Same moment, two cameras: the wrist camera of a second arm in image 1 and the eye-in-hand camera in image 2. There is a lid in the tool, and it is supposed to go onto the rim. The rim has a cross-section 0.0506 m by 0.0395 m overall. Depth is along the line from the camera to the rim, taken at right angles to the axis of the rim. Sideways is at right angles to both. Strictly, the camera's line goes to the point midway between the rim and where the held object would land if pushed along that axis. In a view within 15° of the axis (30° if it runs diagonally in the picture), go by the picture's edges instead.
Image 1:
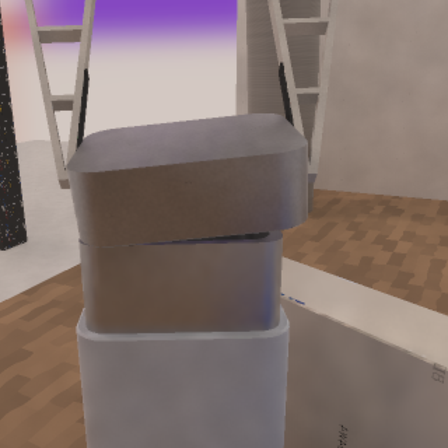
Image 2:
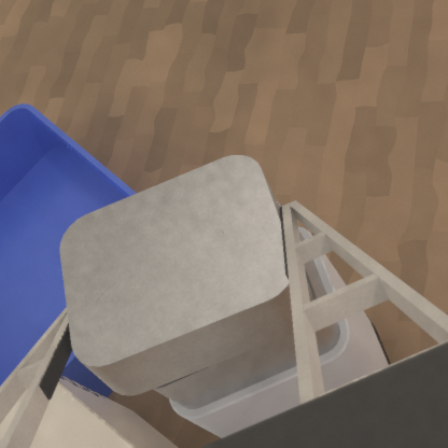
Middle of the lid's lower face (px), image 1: [190, 205]
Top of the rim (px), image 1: [179, 221]
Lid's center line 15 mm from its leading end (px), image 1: [185, 151]
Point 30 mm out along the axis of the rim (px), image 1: [177, 108]
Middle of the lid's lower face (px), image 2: [196, 289]
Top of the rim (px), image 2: [212, 289]
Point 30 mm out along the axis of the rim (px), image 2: [163, 244]
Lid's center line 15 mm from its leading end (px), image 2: [175, 260]
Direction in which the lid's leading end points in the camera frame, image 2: [0.29, 0.58, 0.76]
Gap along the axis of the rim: 4.2 mm
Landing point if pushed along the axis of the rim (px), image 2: [202, 294]
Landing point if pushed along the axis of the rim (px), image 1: [190, 220]

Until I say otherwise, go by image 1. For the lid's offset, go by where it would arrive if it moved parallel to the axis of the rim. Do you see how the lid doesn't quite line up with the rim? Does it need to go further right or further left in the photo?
It needs to go further left.

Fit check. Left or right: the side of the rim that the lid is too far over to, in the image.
Right

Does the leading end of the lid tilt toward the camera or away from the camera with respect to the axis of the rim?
Away

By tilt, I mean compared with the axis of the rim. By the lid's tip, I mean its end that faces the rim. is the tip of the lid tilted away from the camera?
yes

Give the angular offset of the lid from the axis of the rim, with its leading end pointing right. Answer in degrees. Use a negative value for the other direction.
+4

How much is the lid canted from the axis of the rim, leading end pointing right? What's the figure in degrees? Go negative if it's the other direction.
+4
